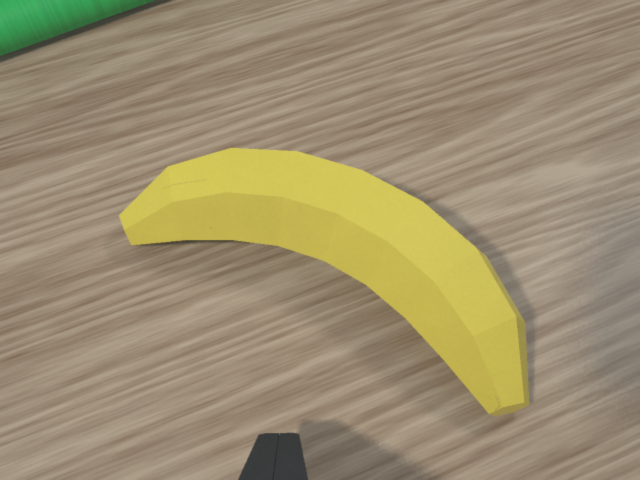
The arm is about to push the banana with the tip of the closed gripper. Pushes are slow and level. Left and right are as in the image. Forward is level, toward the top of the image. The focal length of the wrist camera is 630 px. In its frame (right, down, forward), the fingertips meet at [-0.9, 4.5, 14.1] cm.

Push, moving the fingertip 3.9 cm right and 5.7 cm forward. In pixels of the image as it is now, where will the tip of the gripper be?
[432, 224]

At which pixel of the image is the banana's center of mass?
[337, 237]

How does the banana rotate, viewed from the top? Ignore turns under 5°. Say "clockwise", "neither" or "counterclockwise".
counterclockwise

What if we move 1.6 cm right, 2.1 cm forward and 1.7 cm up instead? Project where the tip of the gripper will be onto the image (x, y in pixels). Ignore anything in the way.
[353, 327]

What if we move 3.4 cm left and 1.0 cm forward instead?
[133, 399]
